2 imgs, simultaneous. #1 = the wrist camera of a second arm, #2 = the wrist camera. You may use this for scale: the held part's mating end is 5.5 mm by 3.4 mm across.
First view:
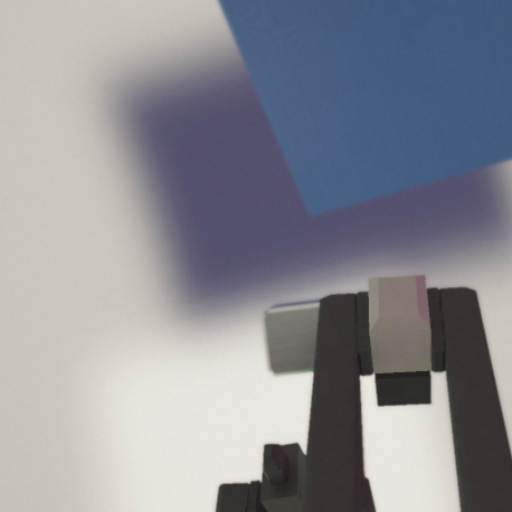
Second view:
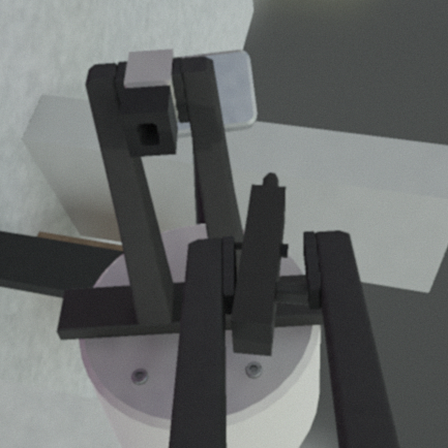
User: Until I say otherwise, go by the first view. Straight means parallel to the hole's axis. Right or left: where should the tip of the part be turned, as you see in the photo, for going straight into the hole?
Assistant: right

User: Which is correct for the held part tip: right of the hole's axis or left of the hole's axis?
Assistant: left

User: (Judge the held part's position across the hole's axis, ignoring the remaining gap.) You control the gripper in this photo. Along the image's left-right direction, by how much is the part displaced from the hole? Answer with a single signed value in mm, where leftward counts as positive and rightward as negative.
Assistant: +27.3 mm

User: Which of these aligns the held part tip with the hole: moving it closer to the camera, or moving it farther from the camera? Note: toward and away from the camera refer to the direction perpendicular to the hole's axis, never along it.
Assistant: farther

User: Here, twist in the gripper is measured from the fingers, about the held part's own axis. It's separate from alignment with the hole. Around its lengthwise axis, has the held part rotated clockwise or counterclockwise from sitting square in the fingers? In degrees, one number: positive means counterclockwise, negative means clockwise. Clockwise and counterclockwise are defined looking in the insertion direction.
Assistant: -2.3
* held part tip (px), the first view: (267, 450)
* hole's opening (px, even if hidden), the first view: (402, 377)
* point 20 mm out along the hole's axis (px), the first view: (406, 433)
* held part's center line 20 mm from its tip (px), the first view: (297, 499)
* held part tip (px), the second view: (271, 176)
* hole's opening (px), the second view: (148, 135)
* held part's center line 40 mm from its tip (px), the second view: (252, 334)
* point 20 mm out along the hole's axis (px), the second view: (141, 205)
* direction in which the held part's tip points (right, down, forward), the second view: [0.12, -0.72, 0.69]
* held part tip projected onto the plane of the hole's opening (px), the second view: (271, 168)
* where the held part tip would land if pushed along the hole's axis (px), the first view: (265, 442)

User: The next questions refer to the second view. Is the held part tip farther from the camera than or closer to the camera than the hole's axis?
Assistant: farther

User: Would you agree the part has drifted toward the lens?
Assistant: No

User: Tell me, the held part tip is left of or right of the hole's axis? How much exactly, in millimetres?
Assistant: right, 26.8 mm

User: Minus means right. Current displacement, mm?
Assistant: -26.8 mm
